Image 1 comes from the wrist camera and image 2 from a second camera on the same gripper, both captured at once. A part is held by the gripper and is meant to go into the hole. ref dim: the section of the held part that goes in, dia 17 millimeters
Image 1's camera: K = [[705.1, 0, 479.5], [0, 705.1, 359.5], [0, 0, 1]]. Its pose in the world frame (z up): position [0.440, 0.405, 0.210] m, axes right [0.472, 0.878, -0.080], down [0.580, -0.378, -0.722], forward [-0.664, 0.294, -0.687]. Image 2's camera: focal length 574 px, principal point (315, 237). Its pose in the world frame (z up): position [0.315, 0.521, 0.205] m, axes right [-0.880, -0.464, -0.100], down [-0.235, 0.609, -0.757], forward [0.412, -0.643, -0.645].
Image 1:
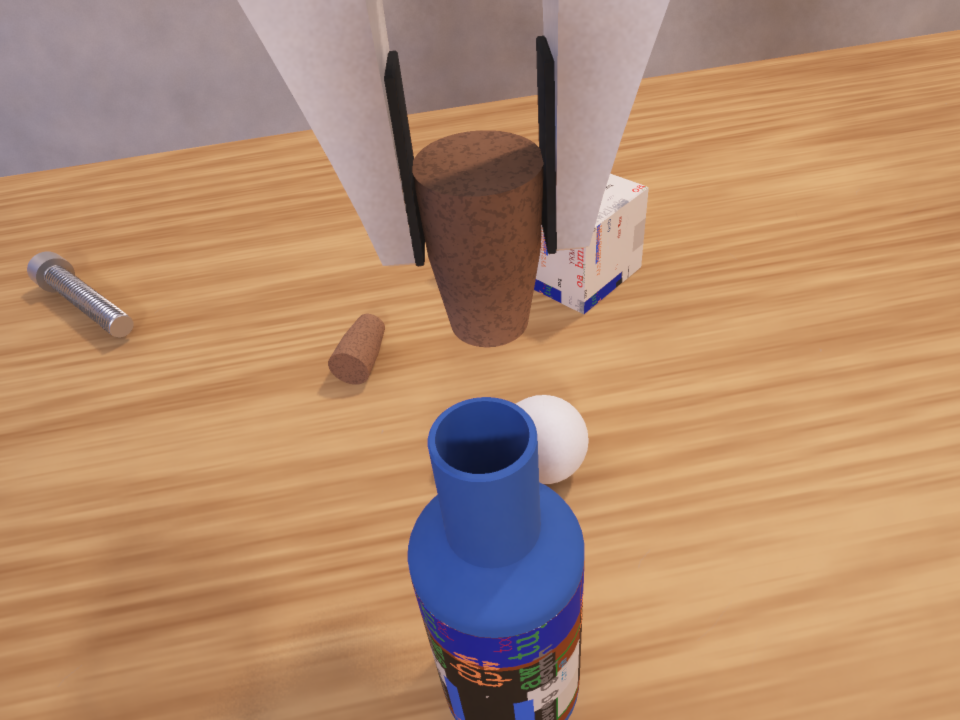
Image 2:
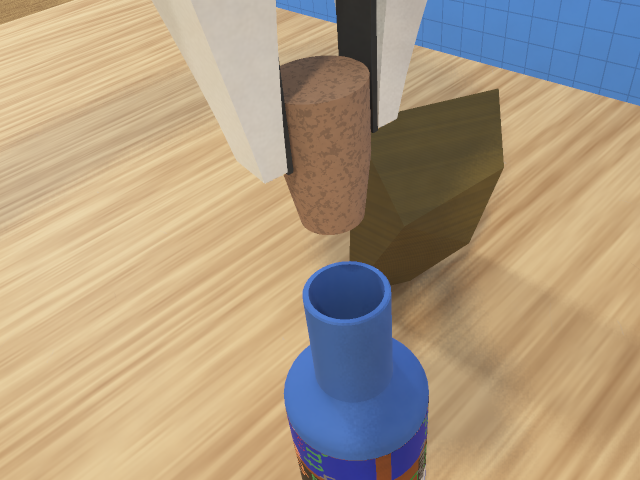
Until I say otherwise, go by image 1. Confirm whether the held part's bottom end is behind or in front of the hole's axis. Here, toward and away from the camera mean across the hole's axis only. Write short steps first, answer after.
Image 1: bottom at (489, 320), hole at (482, 435)
Image 2: bottom at (332, 214), hole at (346, 290)
Let g be the gap along the axis, d the offset away from image 1's camera, and s the offset to the right in image 1
s ≈ 3.4 mm
In image 1 it looks 18.5 mm out along the axis: 0.65 g + 0.76 d - 0.02 s = 18.5
In image 2 it looks 15.2 mm out along the axis: 0.7 g - 0.58 d - 0.43 s = 15.2
Solving: g = 25.8 mm, d = 2.4 mm
Answer: Behind
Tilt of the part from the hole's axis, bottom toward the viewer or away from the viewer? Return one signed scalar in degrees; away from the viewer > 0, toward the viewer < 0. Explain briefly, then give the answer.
If it were straight, the part would be seen about 50° from end-on
It's seen about 49° from end-on
Its tail end leans 50 - 49 = 1° toward the viewer, so its bottom points away from the viewer
Answer: 1
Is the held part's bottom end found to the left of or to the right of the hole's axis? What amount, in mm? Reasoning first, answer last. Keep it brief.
Bottom at (489, 320), hole at (482, 435)
Gap along the axis ≈ 25.8 mm
Pushed straight in, it lands at (499, 424)
Its miss has a component of 18.2 px to the right
Scale that way ≈ 5.31 px/mm
Offset = 18.2 / 5.31 = 3.4 mm
Answer: Right, 3.4 mm
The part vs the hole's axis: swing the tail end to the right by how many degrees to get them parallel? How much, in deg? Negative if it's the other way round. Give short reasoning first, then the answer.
Bottom at (489, 320)
20 mm back along its center line: (481, 216)
If it were straight, that would be at (479, 215)
The difference has a component of 2.0 px to the right
At about 6.92 px/mm, that's 2.0 / 6.92 = 0.3 mm
Its tail end leans asin(0.3 / 20) = 1° that way, so its bottom points to the left
Answer: -1
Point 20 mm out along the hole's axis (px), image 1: (472, 358)
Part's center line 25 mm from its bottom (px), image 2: (317, 98)
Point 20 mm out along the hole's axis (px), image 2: (340, 223)
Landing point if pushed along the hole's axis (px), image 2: (341, 303)
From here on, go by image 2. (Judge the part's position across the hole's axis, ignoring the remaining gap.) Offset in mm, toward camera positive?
3.9 mm
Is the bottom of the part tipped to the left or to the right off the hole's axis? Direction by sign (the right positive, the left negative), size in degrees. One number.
1
